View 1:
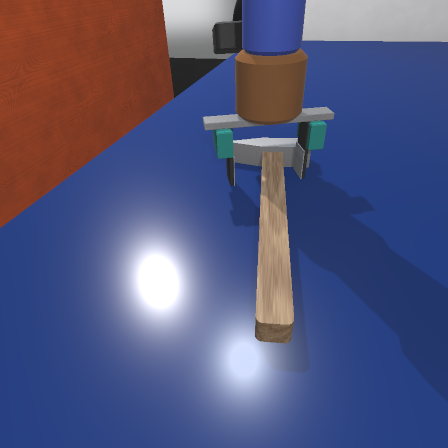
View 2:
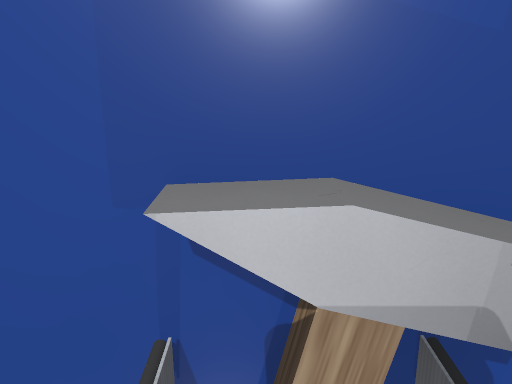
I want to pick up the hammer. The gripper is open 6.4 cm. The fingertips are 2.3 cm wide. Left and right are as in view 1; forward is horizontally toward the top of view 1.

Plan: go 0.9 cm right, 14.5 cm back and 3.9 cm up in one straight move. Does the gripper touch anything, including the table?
No.
